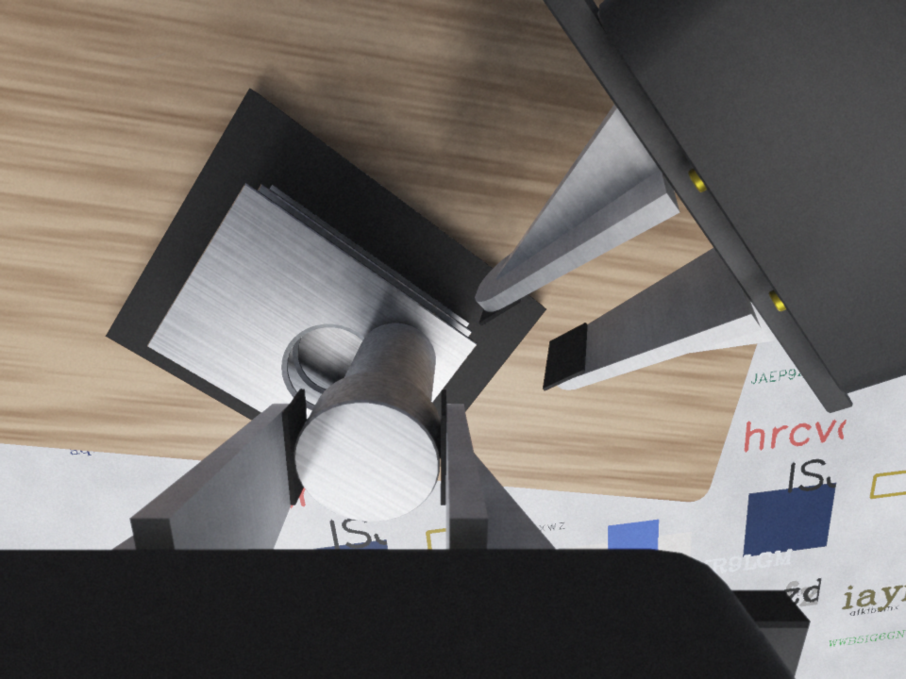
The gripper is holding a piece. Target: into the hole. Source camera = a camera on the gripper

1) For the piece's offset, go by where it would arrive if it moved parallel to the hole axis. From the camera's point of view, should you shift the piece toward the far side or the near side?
The far side

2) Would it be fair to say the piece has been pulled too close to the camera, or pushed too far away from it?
pulled

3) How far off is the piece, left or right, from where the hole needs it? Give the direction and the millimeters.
19.7 mm right

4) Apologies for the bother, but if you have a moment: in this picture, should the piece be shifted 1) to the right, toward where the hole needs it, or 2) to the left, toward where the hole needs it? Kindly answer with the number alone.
2

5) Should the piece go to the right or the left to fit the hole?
It should go to the left.

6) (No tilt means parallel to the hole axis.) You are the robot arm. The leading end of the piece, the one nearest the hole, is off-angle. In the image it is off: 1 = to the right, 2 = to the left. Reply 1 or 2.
1

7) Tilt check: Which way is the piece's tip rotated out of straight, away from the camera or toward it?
The tip is rotated 7° toward the camera.
